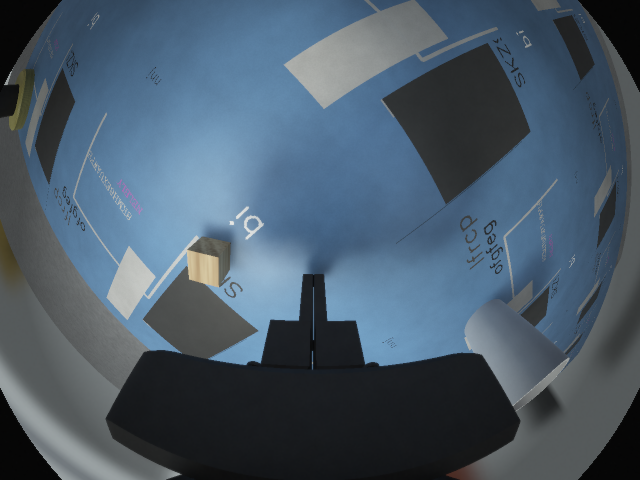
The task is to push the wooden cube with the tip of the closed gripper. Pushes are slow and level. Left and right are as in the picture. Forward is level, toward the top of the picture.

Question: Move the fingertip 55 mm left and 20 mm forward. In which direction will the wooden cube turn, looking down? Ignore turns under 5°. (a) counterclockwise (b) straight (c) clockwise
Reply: a

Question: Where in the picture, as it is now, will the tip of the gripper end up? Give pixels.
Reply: (221, 251)

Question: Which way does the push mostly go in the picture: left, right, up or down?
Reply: left

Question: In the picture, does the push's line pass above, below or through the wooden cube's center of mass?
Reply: Above it

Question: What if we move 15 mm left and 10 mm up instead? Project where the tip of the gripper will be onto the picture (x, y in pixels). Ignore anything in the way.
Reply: (286, 290)

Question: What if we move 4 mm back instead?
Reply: (313, 285)

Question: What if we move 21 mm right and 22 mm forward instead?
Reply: (349, 247)
